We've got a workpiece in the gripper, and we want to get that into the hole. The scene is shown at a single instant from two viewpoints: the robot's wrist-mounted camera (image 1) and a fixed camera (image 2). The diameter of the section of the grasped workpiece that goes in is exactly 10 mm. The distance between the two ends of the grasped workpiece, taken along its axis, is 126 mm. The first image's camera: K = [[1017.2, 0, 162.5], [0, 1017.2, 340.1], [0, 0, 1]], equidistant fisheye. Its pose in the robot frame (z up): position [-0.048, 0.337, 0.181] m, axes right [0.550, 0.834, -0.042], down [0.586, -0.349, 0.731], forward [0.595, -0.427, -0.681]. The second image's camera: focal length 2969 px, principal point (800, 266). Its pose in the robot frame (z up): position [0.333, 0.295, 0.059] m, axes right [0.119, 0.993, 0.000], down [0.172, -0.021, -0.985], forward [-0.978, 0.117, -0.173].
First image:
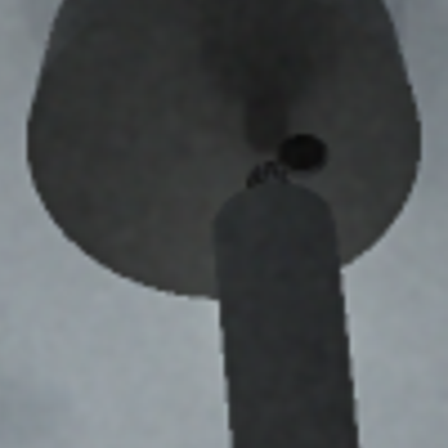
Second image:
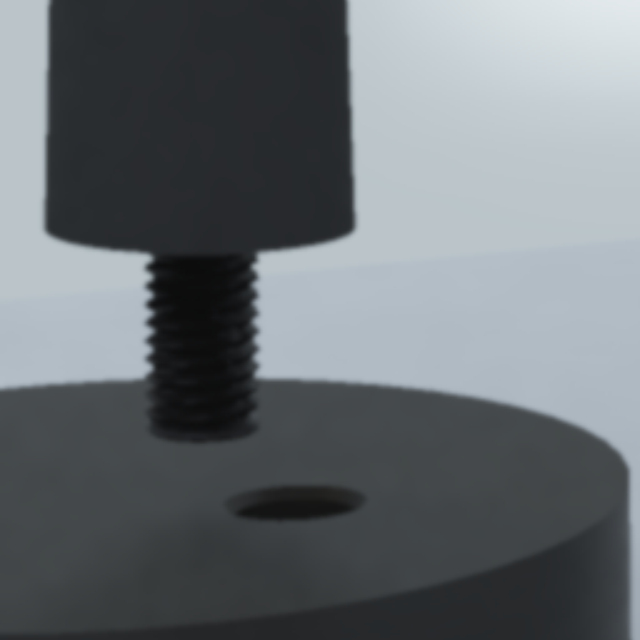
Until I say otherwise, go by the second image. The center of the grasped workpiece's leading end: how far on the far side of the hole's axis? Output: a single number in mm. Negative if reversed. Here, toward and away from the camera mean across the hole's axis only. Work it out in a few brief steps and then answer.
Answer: The second image: tip at (203, 430), hole at (294, 502)
The first image: tip at (268, 178), hole at (302, 155)
Let g be the gap along the axis, d the offset away from the second image's camera, and s the offset to the right in the second image
s ≈ -7.6 mm
In the second image it looks 6.6 mm out along the axis: 0.97 g + 0.25 d = 6.6
In the first image it looks 4.3 mm out along the axis: 0.6 g - 0.71 d - 0.37 s = 4.3
Solving: g = 6.0 mm, d = 3.0 mm
So: 3.0

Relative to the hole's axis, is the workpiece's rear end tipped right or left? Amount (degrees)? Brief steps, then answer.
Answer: Tip at (203, 430)
30 mm back along its center line: (200, 87)
If it were straight, that would be at (190, 87)
The difference has a component of 9.7 px right
At about 12.01 px/mm, that's 9.7 / 12.01 = 0.8 mm
Its rear end leans asin(0.8 / 30) = 2° that way, so its tip points left
So: right, 2°

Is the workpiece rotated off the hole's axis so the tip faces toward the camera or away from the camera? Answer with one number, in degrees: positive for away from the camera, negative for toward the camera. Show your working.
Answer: If it were straight, the workpiece would be seen about 77° from end-on
It's seen about 76° from end-on
Its rear end leans 77 - 76 = 1° toward the camera, so its tip points away from the camera
So: 1

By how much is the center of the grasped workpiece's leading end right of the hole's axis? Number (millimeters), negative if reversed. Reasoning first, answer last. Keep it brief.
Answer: Tip at (203, 430), hole at (294, 502)
Gap along the axis ≈ 6.1 mm
Pushed straight in, it lands at (205, 498)
Its miss has a component of 89.1 px left
Scale that way ≈ 11.72 px/mm
Offset = 89.1 / 11.72 = 7.6 mm
So: -7.6
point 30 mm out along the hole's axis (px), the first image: (311, 243)
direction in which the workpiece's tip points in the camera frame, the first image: [0.01, -0.73, 0.68]
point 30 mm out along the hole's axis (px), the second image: (284, 160)
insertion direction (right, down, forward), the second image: [0.00, 0.98, 0.17]
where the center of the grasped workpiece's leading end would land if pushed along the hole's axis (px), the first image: (267, 162)

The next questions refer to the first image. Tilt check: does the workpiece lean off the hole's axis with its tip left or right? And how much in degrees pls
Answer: left, 2°

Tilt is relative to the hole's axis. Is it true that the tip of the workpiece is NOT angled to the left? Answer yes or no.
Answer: no
